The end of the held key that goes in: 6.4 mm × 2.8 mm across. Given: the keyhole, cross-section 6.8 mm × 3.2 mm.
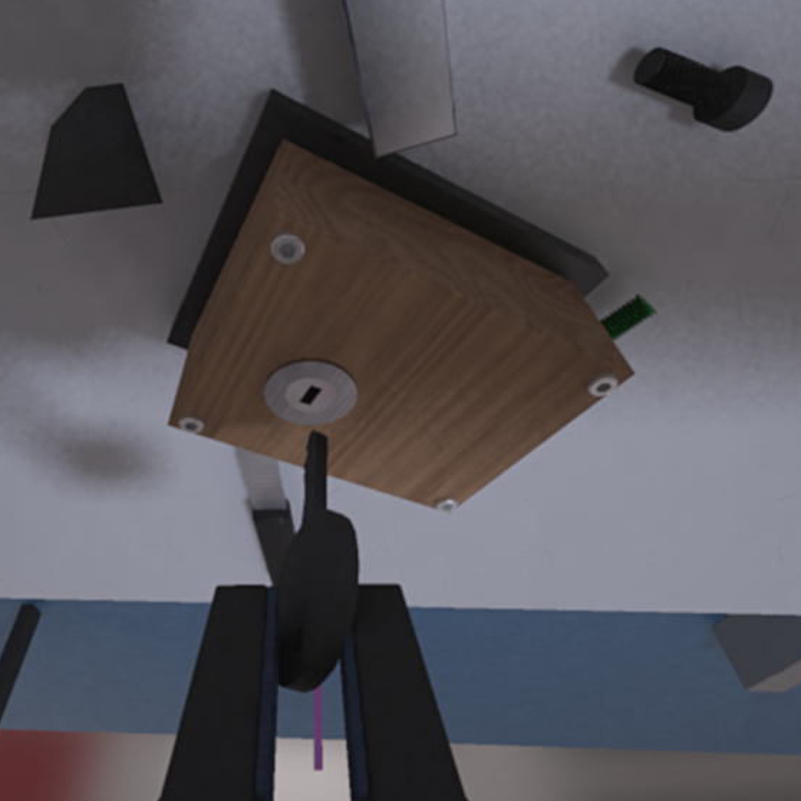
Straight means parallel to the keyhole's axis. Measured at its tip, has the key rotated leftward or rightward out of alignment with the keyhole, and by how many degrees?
Rightward, 2°

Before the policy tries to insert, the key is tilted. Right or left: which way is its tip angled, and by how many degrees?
Right, 2 degrees

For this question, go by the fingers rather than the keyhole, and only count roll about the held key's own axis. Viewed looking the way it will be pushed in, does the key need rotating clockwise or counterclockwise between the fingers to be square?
counterclockwise

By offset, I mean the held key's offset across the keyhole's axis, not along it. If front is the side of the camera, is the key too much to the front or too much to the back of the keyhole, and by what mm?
Too much to the back, 1.1 mm.

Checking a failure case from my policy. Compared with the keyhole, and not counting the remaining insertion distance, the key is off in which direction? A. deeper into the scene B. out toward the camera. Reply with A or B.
A

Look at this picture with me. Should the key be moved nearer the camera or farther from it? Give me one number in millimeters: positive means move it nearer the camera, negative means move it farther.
+1.1 mm

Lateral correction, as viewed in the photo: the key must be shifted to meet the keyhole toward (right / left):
Left

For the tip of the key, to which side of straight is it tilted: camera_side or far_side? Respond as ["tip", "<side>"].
["tip", "far_side"]
